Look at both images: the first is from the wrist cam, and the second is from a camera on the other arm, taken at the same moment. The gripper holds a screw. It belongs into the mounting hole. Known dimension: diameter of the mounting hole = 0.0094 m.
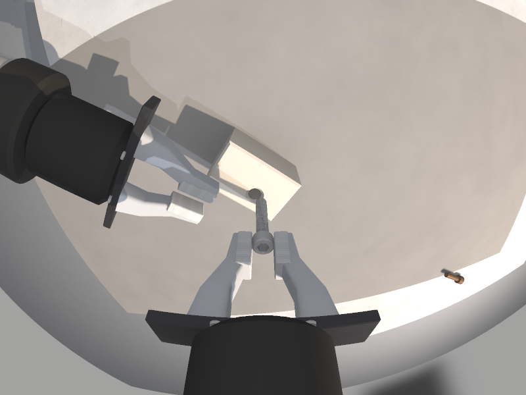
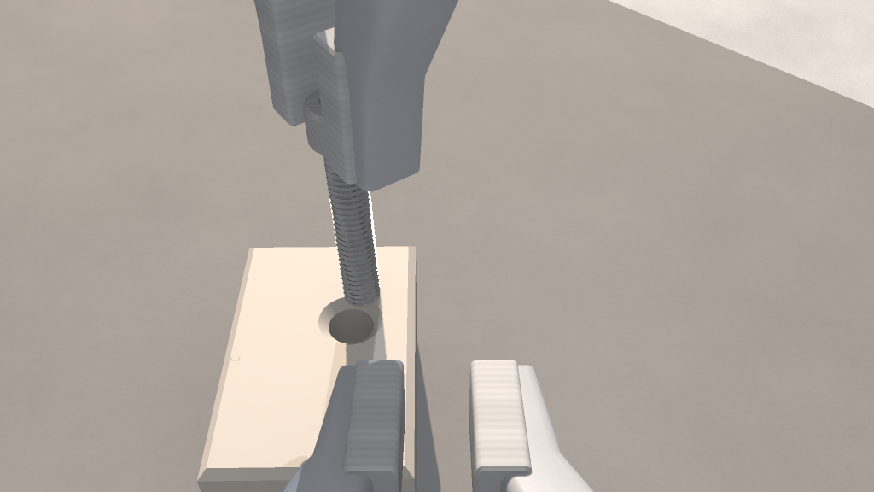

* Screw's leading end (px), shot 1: (261,202)
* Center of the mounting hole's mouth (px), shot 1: (254,195)
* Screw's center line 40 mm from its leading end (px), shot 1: (262,238)
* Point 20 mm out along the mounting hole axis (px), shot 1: (253,211)
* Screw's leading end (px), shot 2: (362,294)
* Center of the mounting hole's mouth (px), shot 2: (350,319)
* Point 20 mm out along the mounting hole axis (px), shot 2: (343,250)
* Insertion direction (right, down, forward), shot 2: [0.00, 0.73, 0.69]
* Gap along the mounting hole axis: 0.3 mm
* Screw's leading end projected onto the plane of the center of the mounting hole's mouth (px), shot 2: (362,295)
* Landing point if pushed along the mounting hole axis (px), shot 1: (261,202)
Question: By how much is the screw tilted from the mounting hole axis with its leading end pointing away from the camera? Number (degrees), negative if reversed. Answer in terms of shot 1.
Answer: 1
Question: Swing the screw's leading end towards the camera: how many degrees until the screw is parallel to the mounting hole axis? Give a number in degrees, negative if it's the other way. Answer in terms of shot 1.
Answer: 1
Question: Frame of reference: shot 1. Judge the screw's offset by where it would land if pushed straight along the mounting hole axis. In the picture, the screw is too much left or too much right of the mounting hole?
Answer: Too much right
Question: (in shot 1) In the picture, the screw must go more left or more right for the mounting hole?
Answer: More left
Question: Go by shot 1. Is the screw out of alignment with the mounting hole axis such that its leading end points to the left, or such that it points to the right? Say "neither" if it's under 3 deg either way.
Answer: neither
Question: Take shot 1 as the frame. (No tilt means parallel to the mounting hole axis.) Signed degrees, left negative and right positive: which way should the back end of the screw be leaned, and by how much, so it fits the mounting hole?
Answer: -2°
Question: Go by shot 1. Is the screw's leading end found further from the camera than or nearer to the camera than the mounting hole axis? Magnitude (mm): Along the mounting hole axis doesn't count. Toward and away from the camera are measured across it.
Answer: Further, 5.5 mm
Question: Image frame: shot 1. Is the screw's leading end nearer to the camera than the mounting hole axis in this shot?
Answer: No
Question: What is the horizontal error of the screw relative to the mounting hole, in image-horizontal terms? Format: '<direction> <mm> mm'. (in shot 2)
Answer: right 3.0 mm
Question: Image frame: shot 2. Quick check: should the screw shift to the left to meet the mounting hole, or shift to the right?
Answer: It should shift to the left.
